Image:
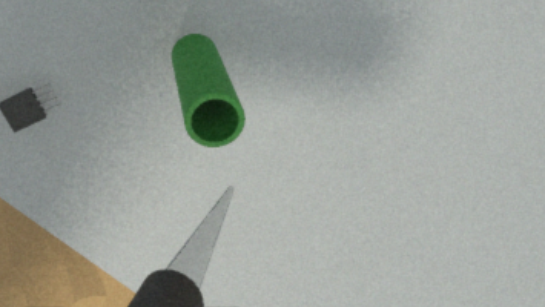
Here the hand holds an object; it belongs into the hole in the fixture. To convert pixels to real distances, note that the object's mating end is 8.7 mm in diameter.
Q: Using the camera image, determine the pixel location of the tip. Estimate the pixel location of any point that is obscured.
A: (231, 189)
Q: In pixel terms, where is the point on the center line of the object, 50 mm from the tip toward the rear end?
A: (179, 284)
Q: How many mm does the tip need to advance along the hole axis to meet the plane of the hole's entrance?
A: 42.4 mm
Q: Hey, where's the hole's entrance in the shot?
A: (214, 120)
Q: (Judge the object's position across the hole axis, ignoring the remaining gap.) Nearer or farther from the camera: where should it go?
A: nearer
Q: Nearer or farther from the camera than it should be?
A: farther
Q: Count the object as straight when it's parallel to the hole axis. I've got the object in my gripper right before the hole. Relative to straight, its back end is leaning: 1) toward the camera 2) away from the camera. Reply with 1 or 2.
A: 1
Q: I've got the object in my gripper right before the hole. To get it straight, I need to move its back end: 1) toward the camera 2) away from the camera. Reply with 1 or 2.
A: 2
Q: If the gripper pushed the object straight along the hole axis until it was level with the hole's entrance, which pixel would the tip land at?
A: (212, 125)
